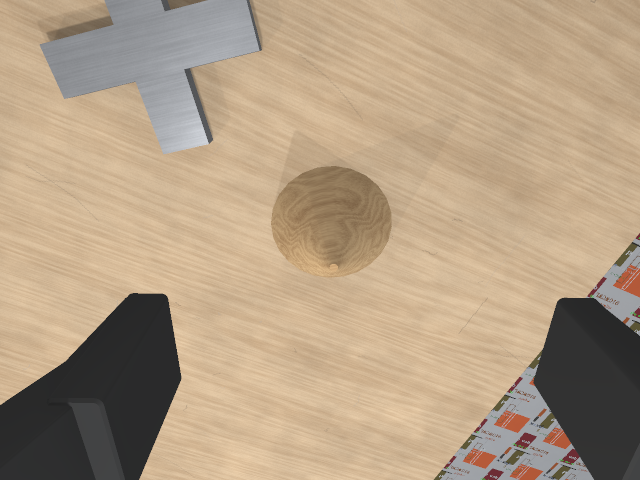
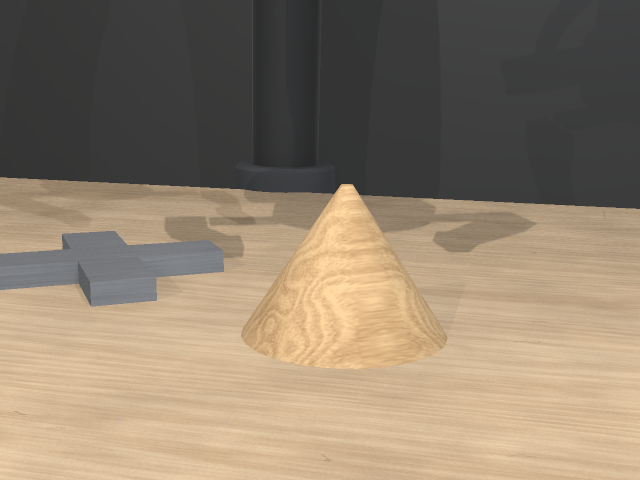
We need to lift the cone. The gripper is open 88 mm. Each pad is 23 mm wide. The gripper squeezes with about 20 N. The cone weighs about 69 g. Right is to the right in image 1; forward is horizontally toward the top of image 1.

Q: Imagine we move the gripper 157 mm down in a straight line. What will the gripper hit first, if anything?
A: Nothing
